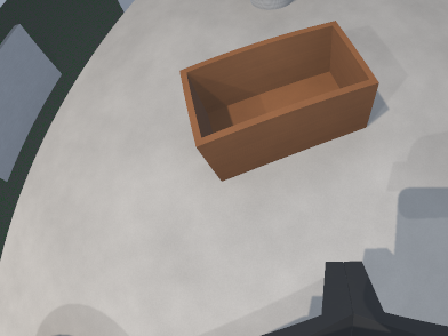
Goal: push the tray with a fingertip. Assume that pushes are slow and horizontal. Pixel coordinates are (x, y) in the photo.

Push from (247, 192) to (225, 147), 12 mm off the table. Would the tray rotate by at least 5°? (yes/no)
yes
